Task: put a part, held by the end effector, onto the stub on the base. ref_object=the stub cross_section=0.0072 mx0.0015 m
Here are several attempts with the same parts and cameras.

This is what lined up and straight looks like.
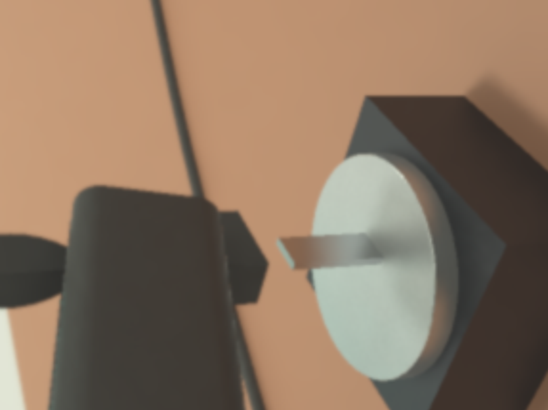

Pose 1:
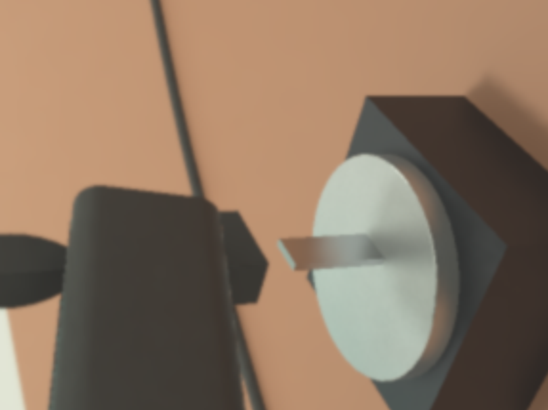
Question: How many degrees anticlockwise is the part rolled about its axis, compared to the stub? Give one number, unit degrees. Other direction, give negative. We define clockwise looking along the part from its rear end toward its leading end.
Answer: 0
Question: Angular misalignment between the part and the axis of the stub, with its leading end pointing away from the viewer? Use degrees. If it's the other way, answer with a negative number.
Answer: 0

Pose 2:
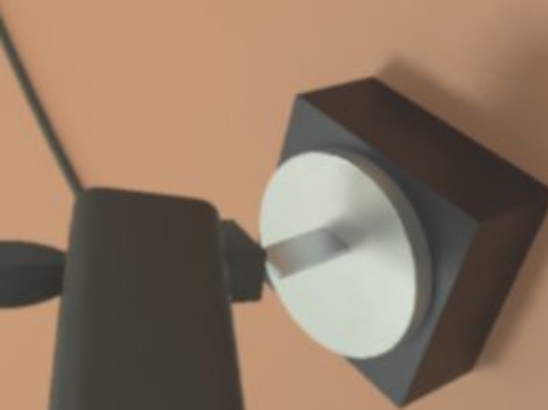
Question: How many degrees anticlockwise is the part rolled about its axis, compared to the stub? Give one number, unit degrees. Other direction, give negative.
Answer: 15
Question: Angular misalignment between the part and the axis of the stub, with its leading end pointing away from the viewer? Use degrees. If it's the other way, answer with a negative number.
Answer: -11

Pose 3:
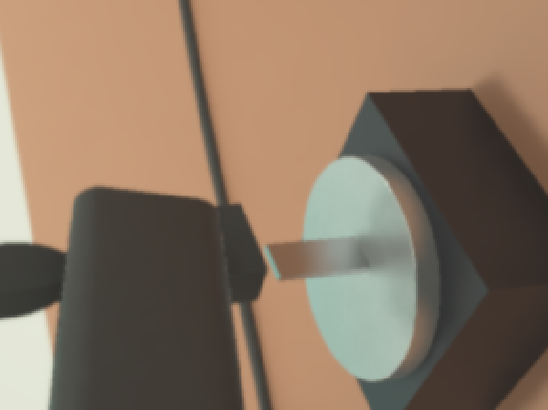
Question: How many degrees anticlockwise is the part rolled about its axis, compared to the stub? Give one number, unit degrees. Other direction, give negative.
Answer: 0
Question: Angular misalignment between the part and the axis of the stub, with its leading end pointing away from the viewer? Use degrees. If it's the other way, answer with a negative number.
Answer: -2

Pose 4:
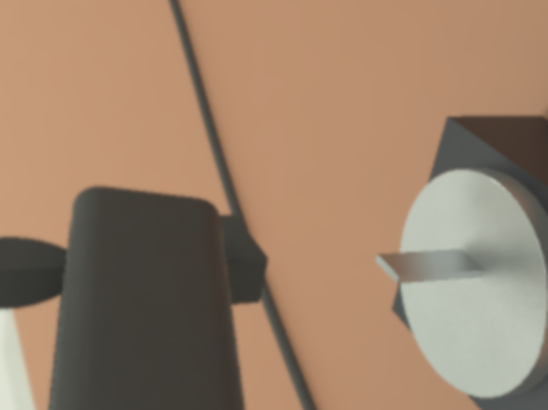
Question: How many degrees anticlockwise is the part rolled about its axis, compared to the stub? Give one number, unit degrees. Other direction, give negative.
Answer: 0
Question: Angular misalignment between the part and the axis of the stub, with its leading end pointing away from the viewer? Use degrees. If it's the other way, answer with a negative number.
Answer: 0

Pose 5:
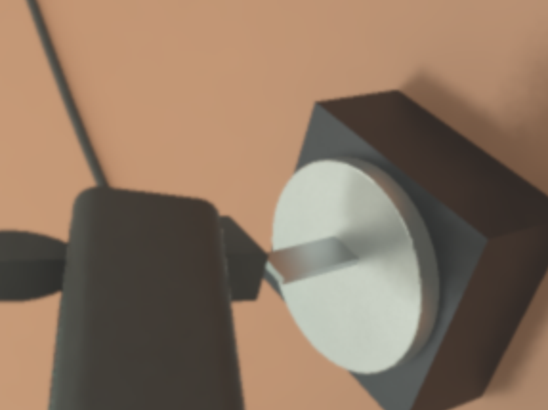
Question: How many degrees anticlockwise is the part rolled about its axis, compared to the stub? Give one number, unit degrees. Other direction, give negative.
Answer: 10
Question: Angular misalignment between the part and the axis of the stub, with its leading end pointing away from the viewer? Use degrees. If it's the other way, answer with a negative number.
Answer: -2

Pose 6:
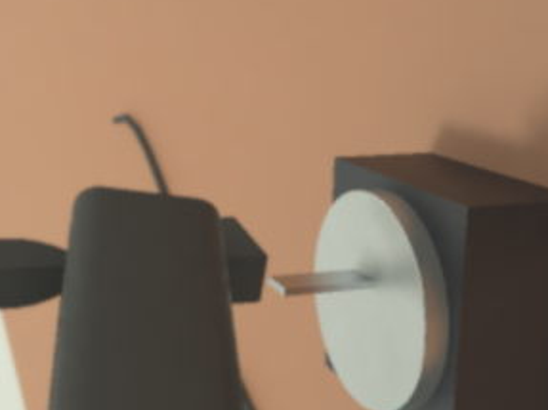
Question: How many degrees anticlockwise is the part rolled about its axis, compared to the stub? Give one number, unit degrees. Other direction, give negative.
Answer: -13
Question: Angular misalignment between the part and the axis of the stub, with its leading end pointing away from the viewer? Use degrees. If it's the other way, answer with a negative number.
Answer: 3

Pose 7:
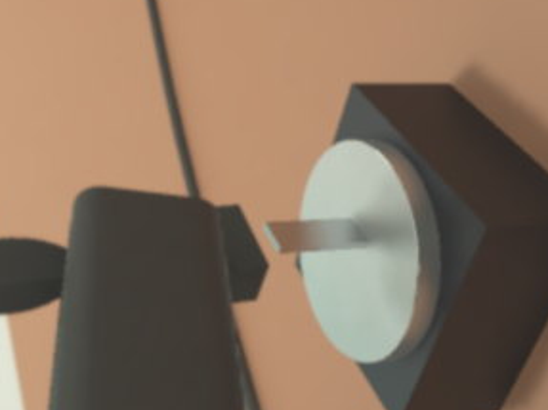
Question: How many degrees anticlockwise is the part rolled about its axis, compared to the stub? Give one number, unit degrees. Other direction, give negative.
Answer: -8
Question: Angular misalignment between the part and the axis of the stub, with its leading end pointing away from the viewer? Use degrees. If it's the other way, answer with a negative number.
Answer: 0
